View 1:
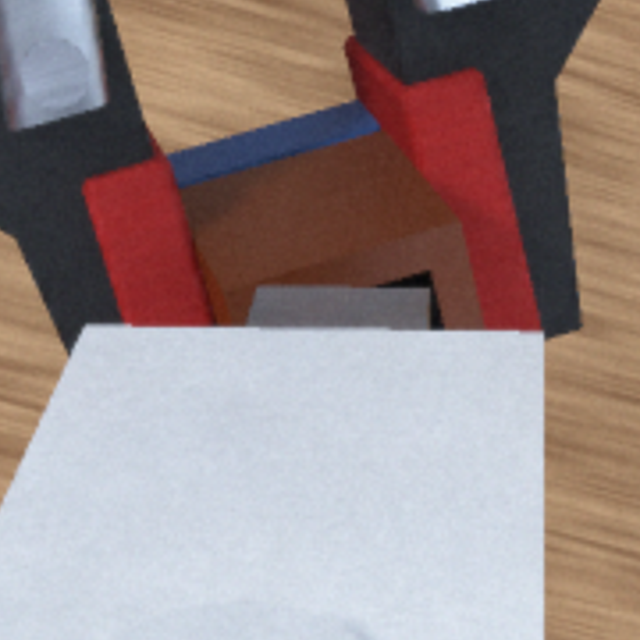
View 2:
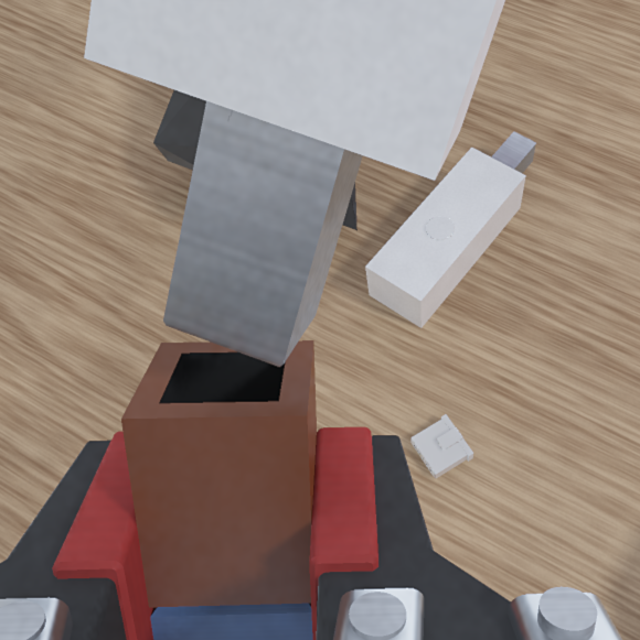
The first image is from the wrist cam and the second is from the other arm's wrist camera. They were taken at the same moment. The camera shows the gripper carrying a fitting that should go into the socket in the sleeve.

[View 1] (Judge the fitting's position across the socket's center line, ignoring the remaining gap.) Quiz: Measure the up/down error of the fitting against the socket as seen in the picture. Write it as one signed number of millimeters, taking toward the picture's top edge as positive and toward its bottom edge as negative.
+3.5 mm

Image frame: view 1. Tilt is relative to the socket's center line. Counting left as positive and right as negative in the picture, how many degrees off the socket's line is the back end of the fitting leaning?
17°

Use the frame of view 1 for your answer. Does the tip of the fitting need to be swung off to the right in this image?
No.

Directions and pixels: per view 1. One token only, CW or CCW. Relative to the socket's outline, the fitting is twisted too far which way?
CW

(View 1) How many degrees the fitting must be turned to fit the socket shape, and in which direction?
12° counterclockwise

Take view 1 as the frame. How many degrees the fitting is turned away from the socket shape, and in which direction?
12° clockwise

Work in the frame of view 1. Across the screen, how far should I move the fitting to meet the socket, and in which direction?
3.2 mm to the right

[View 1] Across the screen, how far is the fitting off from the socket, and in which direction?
3.2 mm to the left

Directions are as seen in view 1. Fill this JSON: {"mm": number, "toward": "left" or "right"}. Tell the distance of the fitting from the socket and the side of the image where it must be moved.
{"mm": 3.2, "toward": "right"}
